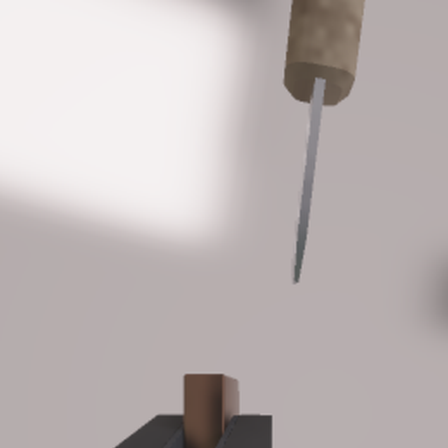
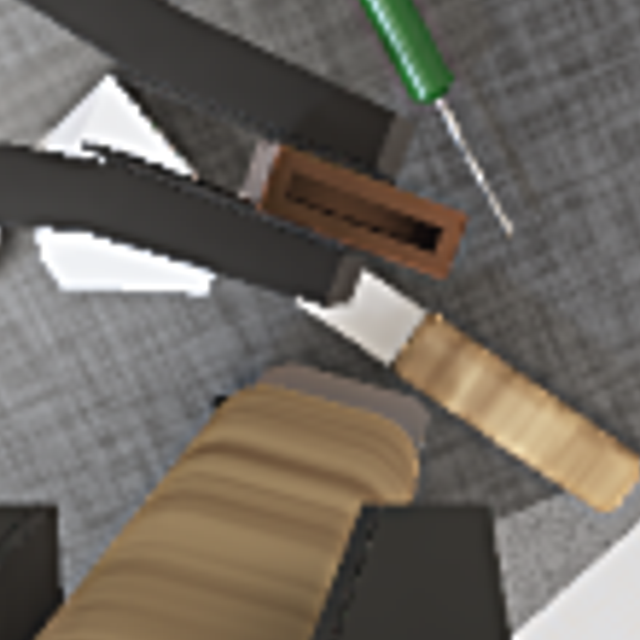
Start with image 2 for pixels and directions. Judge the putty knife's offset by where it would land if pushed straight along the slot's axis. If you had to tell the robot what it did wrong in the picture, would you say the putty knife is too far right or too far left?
I'd say it's too far left.

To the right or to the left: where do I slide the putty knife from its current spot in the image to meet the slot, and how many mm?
To the right, 3 mm

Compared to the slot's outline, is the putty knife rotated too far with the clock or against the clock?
against

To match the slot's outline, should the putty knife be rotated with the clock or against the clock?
with

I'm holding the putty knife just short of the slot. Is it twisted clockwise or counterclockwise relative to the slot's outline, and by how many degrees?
Counterclockwise, 5 degrees.

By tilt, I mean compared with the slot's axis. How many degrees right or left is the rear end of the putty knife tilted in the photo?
11° left.

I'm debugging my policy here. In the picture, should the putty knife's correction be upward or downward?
Upward

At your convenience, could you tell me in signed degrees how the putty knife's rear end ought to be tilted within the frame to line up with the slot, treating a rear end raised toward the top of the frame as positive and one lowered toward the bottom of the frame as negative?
+3°
